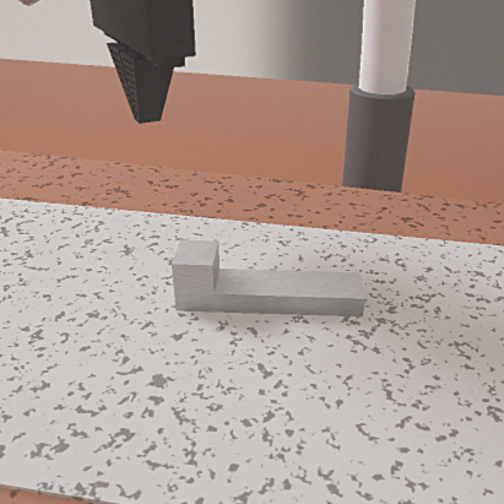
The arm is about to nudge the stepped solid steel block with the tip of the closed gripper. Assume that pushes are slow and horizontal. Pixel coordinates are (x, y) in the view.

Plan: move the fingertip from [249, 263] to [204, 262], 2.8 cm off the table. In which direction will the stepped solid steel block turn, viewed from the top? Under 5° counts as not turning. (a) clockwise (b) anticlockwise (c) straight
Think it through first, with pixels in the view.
In the view, it goes mostly left.
The center of mass is at [253, 285]. Projected to the push's height, it's at [253, 263].
The push's line passes through the center of mass.
Pushing left, through the center of mass, slides it with almost no turn.
Answer: c
